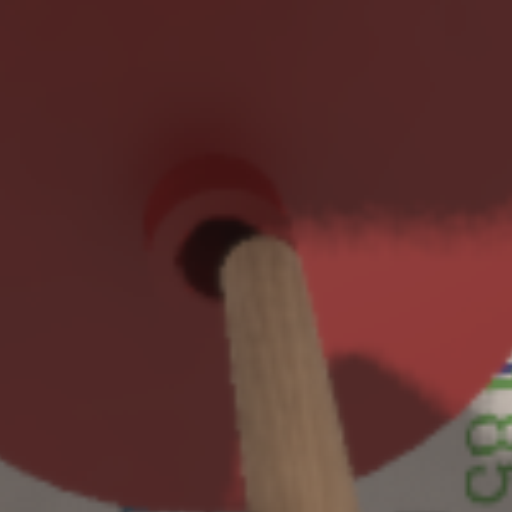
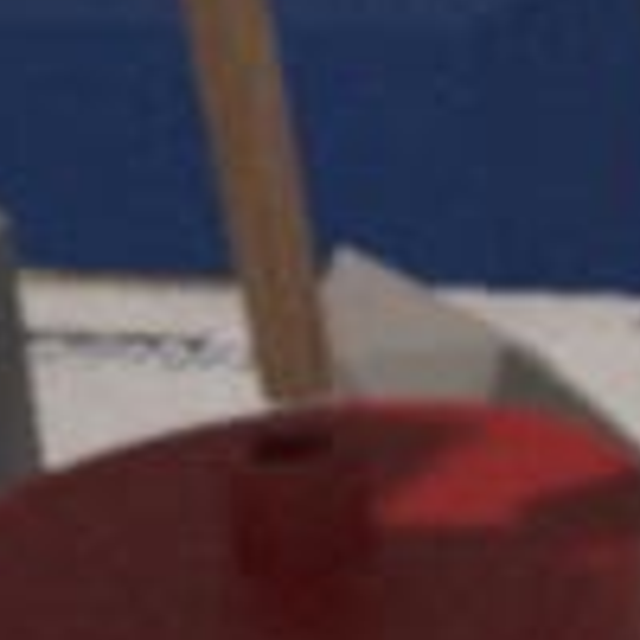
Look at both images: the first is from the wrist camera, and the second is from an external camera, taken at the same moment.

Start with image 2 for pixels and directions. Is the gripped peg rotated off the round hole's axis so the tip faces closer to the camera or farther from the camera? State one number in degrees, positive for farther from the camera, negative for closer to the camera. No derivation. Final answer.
2
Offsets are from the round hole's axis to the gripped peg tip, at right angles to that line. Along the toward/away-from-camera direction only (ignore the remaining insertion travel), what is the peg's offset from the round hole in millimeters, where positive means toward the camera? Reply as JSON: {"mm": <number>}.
{"mm": -2.9}
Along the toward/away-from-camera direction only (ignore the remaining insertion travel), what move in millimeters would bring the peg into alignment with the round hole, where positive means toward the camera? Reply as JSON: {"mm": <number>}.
{"mm": 2.9}
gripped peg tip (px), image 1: (262, 274)
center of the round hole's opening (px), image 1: (223, 259)
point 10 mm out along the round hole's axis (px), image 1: (232, 295)
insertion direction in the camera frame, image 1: [-0.14, -0.29, 0.95]
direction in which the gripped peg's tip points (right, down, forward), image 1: [-0.10, -0.30, 0.95]
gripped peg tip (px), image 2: (298, 388)
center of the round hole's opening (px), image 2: (289, 446)
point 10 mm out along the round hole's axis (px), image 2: (274, 357)
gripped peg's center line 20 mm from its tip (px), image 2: (265, 212)
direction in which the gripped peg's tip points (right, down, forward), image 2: [0.13, 0.94, 0.33]
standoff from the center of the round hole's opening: 5.1 mm
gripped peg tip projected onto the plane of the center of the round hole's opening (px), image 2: (305, 433)
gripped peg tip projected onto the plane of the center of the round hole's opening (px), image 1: (257, 257)
